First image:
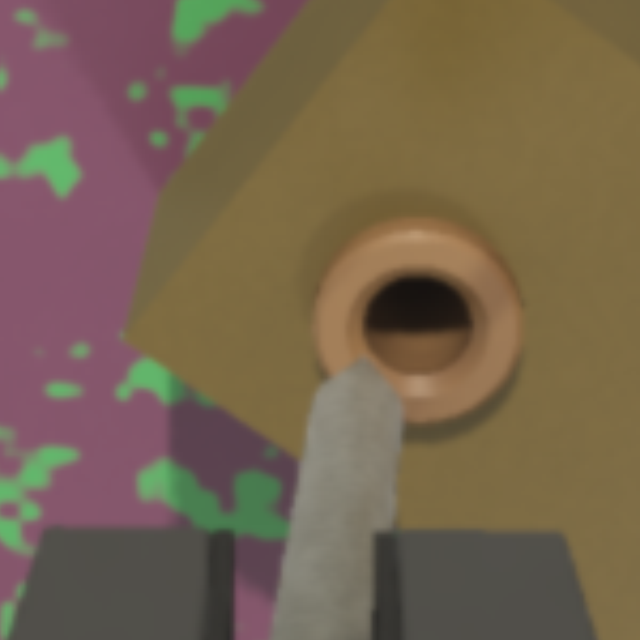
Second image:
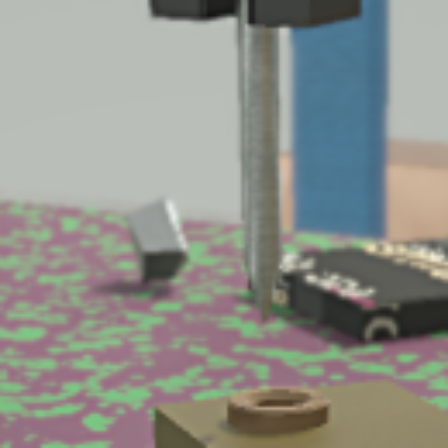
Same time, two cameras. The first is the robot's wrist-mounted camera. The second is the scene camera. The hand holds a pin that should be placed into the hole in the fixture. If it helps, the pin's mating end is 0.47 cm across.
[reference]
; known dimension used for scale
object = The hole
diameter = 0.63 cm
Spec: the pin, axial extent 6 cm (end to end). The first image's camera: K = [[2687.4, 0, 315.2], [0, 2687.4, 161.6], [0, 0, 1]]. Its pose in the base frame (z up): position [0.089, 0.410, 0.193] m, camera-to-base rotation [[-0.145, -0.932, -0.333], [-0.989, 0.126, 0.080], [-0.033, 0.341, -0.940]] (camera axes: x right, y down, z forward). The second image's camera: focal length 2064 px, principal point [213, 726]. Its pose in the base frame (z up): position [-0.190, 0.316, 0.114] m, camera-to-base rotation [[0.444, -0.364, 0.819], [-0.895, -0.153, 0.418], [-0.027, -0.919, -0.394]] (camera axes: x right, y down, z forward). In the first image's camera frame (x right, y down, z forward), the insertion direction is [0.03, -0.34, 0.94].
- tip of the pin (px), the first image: [364, 362]
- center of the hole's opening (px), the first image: [417, 332]
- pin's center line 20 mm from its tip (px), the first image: [342, 523]
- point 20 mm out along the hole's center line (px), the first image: [418, 492]
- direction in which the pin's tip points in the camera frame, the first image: [0.07, -0.30, 0.95]
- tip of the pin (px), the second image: [265, 321]
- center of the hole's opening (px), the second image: [277, 398]
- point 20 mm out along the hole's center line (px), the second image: [275, 227]
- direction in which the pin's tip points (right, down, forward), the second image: [0.04, 0.94, 0.34]
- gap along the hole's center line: 8.5 mm
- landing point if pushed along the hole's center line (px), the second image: [266, 392]
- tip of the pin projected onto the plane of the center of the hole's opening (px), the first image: [366, 300]
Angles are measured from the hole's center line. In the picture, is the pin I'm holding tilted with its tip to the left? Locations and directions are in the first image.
No
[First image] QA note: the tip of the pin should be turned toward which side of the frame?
Left
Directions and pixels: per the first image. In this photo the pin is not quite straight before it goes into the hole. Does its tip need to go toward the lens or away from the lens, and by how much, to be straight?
Toward the lens, 2°
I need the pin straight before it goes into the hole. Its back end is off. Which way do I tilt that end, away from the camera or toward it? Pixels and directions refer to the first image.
Away from the camera.
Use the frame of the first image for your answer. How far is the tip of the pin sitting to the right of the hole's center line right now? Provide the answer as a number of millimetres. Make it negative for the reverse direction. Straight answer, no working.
-2.9
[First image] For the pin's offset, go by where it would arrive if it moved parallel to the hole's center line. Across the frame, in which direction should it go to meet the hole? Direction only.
right
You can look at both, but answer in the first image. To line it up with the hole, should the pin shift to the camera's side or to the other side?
the other side
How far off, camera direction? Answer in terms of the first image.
1.9 mm too close to the camera.
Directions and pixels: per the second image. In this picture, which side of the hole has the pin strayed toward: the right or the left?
It has strayed toward the left.
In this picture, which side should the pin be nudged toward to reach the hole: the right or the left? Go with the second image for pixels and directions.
It should be nudged toward the right.
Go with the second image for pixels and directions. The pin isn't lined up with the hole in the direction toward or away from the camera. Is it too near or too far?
Too far
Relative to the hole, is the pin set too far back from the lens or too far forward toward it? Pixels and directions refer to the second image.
Too far back from the lens, 3.2 mm.
